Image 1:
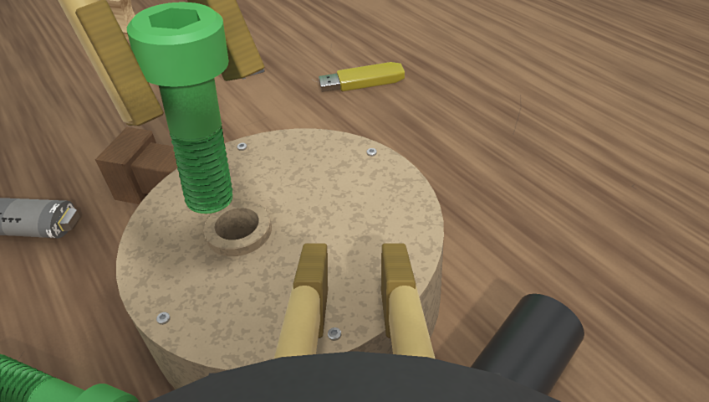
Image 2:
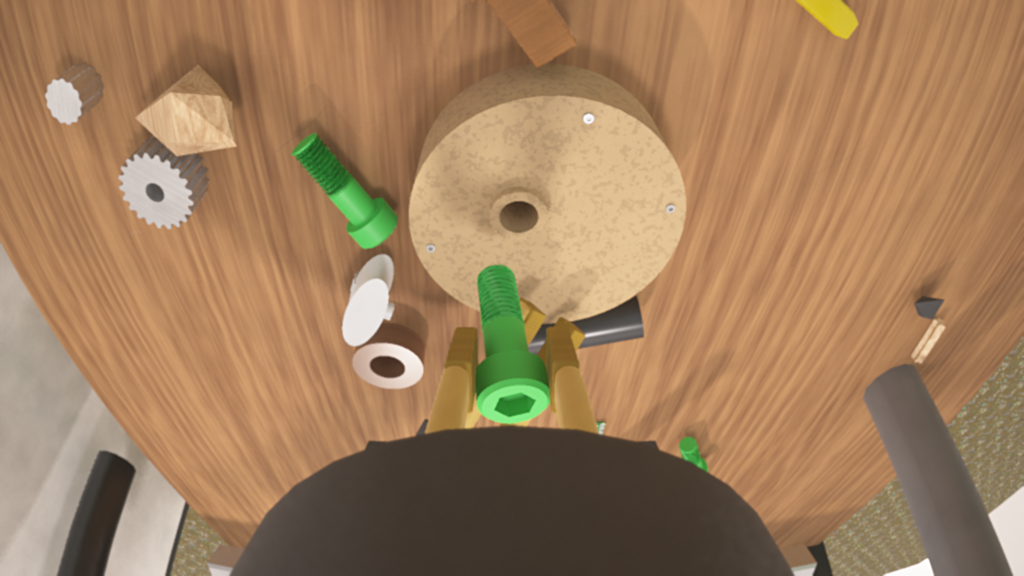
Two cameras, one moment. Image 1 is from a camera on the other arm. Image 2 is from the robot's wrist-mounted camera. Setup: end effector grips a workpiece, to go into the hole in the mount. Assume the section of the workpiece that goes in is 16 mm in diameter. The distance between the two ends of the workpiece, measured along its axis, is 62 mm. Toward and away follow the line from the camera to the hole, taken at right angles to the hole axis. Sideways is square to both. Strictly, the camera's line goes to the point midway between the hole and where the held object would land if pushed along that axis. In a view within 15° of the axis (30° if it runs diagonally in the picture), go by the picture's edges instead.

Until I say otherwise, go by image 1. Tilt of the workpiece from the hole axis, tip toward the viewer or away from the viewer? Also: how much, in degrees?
1.3 degrees toward

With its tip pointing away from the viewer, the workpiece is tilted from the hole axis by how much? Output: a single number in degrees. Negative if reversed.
-1.3

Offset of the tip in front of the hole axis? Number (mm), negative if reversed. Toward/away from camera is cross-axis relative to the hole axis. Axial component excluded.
13.4

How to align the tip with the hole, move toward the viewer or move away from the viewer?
Away

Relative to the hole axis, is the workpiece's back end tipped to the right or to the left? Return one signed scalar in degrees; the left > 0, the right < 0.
-5.6

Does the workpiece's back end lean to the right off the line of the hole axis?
Yes
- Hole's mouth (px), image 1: [236, 223]
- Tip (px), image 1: [209, 199]
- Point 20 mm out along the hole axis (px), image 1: [225, 184]
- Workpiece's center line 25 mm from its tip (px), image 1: [197, 136]
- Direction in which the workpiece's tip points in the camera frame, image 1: [-0.01, 0.76, 0.65]
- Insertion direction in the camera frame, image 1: [0.07, 0.72, 0.69]
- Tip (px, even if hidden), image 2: [495, 278]
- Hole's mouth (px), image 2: [518, 217]
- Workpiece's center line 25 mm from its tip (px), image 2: [502, 322]
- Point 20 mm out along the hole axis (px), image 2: [520, 245]
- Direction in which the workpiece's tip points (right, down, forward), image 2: [-0.12, -0.68, 0.73]
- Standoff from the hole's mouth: 27.0 mm
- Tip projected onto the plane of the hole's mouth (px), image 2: [496, 237]
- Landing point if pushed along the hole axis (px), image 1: [227, 252]

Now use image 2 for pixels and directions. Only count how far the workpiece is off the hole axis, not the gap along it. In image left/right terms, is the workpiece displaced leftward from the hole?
Yes

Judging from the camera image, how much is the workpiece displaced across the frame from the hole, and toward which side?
10.2 mm toward the left

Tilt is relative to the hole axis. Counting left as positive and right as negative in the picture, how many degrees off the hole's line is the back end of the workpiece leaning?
-5.7°

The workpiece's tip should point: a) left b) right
b
